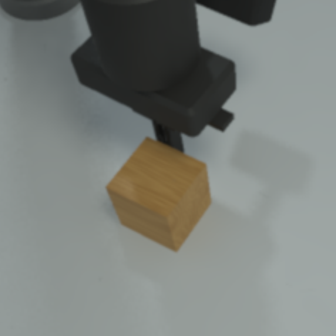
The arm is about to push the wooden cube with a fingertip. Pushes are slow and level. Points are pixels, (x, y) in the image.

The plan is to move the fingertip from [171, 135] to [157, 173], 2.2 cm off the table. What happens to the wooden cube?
It slides, and turns counterclockwise by about 10° (seen from above).
